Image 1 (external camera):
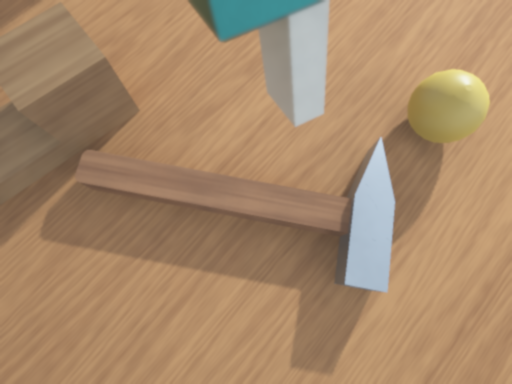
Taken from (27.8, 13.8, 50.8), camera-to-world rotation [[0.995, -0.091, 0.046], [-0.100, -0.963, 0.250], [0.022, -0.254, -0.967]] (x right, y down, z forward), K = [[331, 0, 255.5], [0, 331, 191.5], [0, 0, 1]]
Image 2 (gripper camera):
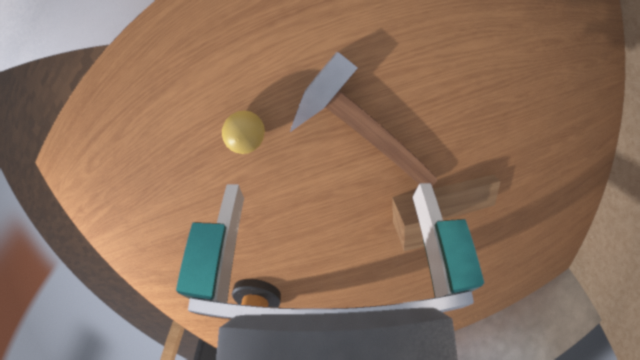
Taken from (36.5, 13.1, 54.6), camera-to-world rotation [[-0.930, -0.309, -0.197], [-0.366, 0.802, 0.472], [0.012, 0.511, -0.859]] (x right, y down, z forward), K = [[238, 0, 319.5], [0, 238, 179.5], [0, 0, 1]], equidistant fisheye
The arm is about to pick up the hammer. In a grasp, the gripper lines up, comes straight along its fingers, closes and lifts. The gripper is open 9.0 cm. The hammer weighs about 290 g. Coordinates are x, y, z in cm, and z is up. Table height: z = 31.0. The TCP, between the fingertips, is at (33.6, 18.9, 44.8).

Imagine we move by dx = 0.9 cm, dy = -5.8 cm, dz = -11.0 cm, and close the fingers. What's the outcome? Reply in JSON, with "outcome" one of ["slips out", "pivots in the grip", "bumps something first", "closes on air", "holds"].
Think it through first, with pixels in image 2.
Open fingertips: (286, 60) and (391, 63)
Their height above the table: 2.8 cm
Way in: clear.
Between the pads: nothing. They close 0.4 cm short of it.
Answer: {"outcome": "closes on air"}
